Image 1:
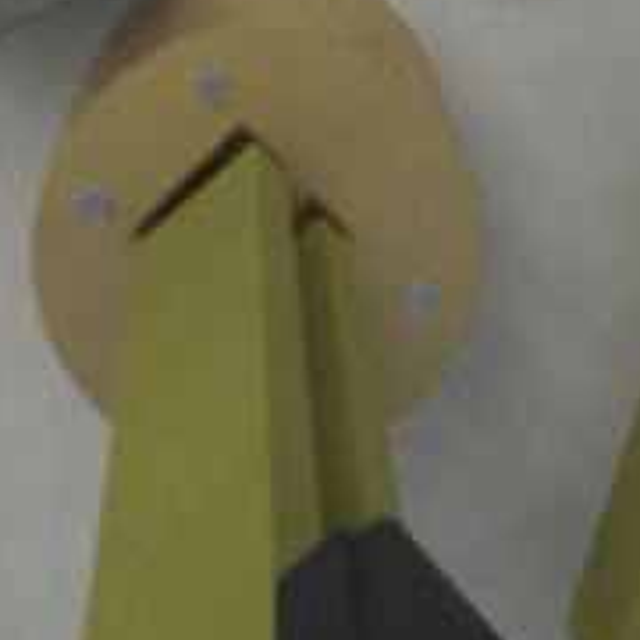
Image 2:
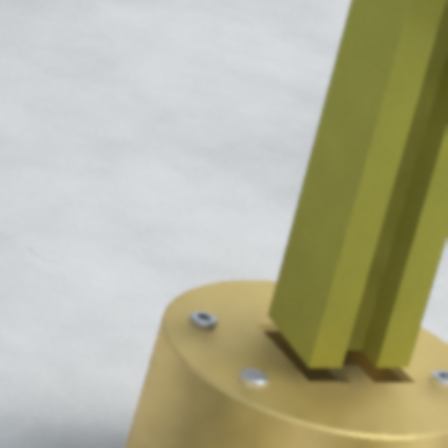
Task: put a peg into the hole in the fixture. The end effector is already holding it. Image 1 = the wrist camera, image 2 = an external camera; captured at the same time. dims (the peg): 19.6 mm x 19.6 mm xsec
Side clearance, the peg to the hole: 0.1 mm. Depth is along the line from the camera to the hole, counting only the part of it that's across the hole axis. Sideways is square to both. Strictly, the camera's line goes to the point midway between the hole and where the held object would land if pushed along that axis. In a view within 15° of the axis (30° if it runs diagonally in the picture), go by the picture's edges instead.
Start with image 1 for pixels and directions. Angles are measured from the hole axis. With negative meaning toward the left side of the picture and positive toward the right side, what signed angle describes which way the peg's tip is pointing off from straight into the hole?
-2°
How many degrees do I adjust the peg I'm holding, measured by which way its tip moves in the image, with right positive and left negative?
2°
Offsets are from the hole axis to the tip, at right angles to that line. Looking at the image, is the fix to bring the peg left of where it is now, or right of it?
The fix is to bring it left.
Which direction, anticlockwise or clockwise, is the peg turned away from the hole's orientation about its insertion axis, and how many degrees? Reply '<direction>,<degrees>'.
clockwise,3
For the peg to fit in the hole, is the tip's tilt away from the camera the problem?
No
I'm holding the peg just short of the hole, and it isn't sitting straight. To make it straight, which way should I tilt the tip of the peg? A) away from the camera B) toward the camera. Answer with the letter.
A
